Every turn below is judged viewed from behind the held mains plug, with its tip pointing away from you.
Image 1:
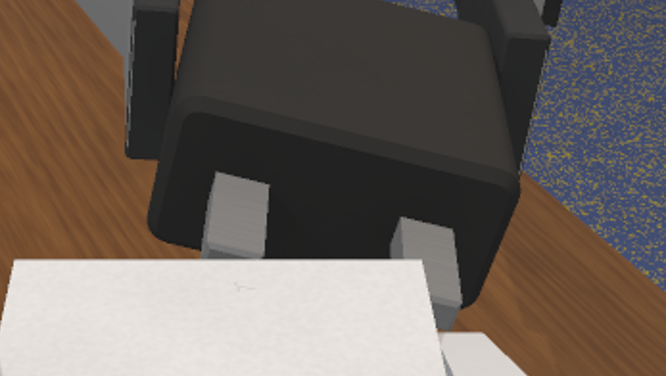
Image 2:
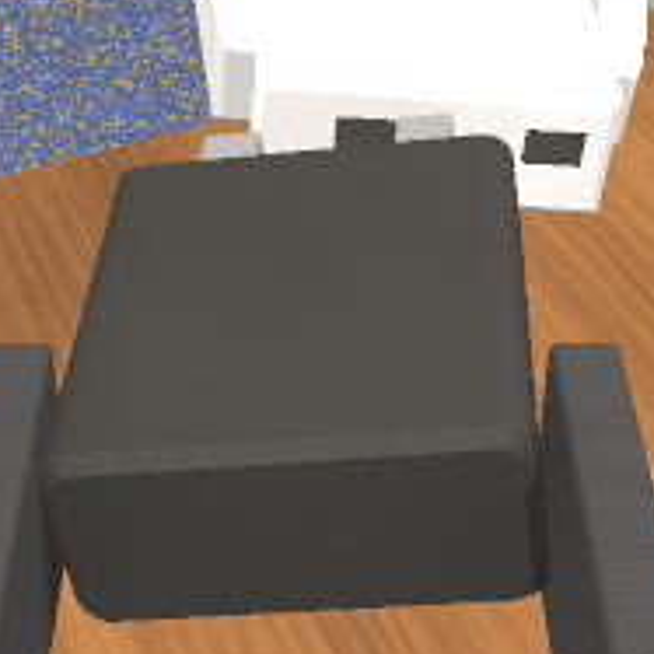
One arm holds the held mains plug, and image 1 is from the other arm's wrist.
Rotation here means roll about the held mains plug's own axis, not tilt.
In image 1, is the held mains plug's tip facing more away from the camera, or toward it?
Toward
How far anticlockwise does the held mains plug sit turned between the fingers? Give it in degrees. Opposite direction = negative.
8.9
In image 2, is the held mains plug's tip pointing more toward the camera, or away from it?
Away
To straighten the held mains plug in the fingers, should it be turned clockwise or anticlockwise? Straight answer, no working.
Clockwise
